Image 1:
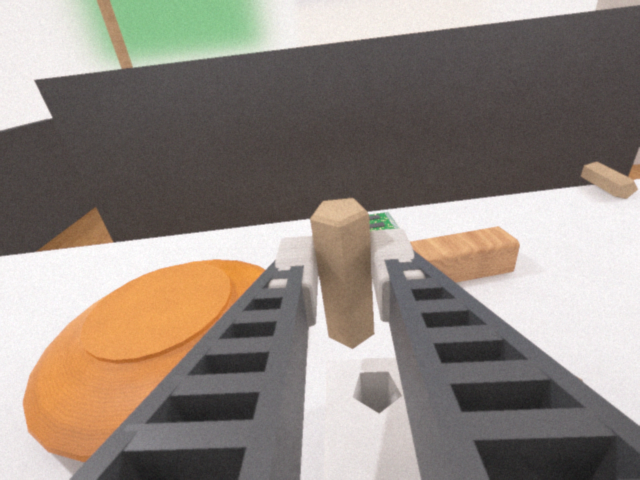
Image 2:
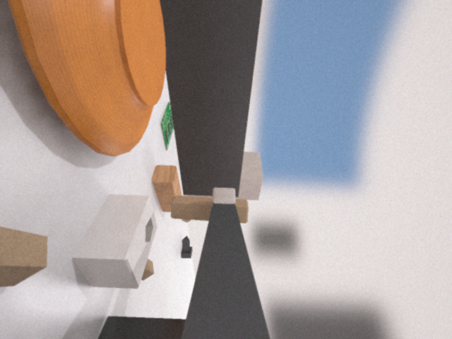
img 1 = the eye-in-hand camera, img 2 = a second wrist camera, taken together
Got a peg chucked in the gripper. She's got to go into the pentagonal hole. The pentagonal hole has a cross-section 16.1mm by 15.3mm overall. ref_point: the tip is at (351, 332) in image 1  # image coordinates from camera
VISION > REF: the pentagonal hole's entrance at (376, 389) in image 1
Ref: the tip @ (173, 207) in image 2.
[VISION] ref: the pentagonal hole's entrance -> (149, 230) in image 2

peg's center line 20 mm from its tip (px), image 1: (346, 288)
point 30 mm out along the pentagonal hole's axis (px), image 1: (374, 323)
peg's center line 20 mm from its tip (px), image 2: (203, 209)
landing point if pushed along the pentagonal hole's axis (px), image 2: (153, 207)
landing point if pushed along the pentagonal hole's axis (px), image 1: (353, 357)
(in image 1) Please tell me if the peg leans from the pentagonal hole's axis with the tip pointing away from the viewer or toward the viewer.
away
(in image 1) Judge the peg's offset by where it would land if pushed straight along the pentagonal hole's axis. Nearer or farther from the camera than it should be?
farther
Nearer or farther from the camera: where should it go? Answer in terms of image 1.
nearer
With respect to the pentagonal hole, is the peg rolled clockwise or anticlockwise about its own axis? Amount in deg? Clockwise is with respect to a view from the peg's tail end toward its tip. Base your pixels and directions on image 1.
1 degree anticlockwise
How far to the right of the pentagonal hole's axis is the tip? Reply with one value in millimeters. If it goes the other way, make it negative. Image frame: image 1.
-7.3
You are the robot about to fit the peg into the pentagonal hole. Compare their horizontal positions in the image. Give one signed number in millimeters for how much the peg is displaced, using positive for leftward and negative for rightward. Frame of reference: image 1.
+7.3 mm
